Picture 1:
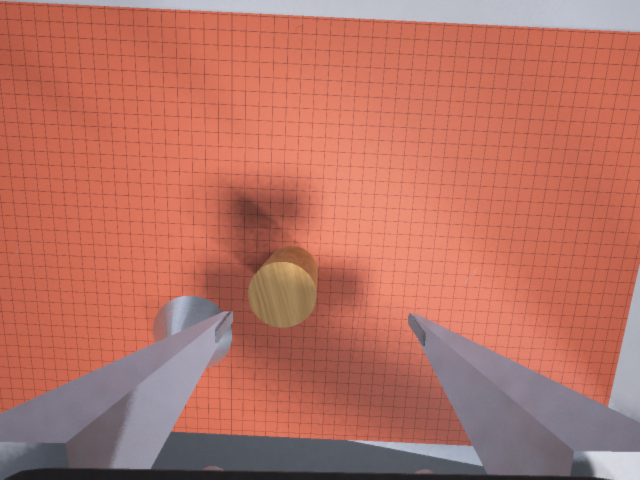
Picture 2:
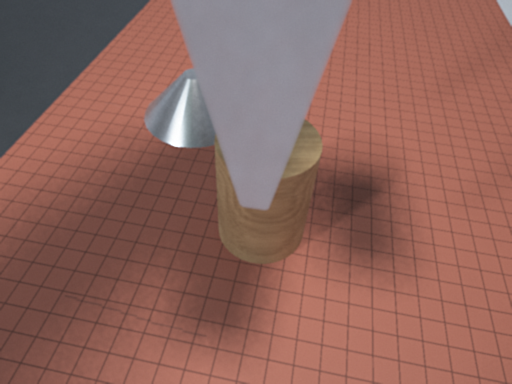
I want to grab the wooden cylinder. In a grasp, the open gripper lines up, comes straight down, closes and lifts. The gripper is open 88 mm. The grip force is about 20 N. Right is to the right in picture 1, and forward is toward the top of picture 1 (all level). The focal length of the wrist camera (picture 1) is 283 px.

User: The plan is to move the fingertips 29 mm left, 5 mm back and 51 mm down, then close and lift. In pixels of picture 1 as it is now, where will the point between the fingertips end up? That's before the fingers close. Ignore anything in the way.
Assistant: (279, 292)

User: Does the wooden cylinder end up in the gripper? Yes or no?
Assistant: Yes

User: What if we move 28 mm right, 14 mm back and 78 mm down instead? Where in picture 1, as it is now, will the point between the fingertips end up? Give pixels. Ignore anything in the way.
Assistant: (357, 293)

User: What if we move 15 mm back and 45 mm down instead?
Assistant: (320, 309)

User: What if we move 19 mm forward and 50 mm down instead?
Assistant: (320, 258)

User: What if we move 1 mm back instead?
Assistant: (320, 318)

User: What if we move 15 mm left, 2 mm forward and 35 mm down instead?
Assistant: (296, 290)

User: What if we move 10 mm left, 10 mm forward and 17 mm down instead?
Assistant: (303, 286)

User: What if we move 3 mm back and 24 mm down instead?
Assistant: (320, 304)

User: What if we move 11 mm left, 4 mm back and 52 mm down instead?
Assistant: (305, 290)
